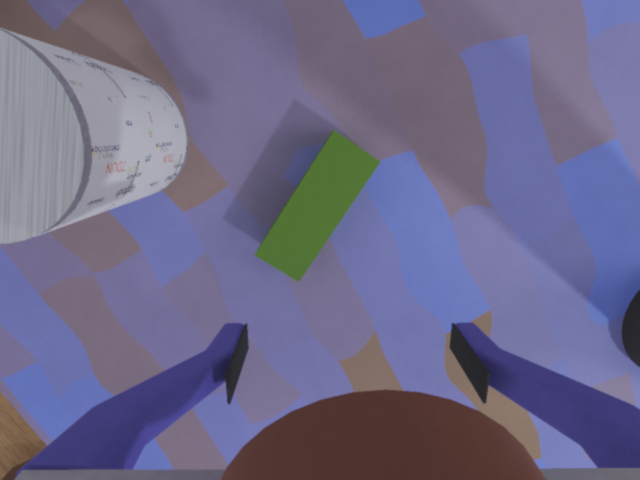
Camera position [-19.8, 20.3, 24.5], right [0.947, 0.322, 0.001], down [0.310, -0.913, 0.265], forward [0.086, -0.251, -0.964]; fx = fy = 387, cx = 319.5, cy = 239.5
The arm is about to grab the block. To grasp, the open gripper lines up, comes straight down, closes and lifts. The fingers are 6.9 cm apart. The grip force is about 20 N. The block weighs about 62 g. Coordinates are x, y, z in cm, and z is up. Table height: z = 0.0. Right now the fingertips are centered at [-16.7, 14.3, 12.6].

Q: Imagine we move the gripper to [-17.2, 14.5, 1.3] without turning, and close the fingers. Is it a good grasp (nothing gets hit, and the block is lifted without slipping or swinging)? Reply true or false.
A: false
